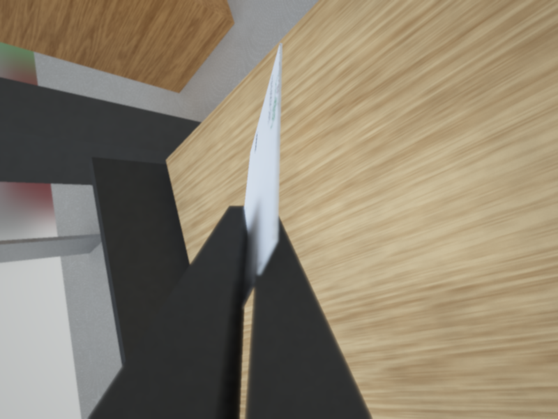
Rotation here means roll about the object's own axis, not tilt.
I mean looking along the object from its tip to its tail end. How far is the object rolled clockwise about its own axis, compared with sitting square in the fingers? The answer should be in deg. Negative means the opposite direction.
-15
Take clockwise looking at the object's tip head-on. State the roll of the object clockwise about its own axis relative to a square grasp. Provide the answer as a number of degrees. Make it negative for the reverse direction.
-15
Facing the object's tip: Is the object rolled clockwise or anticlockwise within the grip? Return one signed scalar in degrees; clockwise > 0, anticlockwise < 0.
-15
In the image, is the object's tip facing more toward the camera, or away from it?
Away
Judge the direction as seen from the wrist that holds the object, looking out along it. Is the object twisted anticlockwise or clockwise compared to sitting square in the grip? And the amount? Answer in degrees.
15° clockwise
